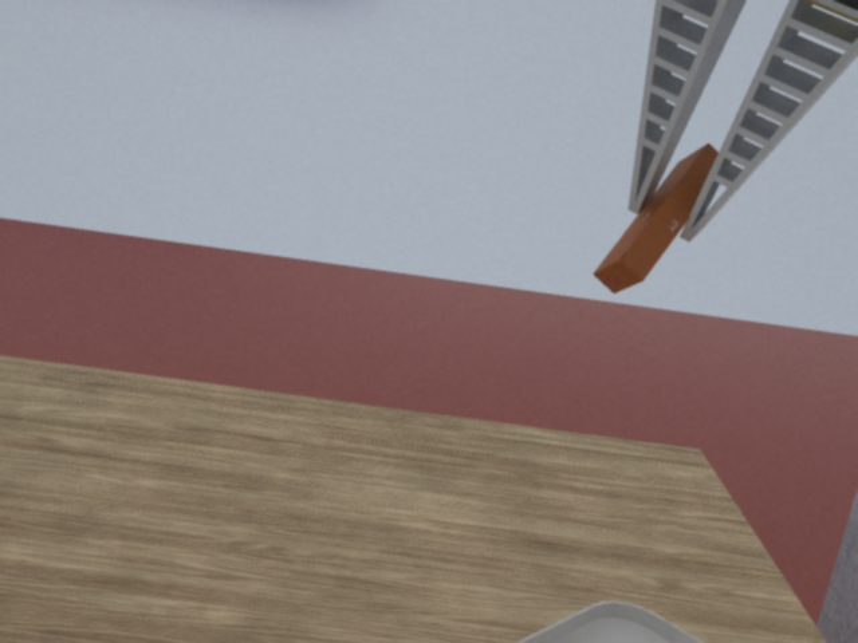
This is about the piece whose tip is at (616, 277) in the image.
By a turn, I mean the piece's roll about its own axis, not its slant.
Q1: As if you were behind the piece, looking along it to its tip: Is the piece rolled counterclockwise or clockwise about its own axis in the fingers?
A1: counterclockwise
